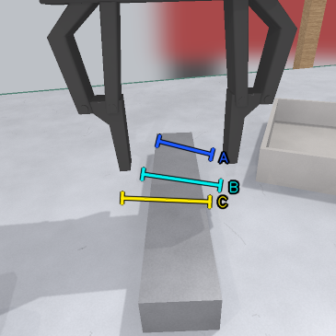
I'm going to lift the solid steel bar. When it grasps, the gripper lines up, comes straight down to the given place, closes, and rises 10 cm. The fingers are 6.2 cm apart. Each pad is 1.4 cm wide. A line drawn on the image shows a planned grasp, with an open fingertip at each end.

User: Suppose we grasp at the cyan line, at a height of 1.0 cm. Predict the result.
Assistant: It swings in the fingers, since they grip too far from its center of mass.
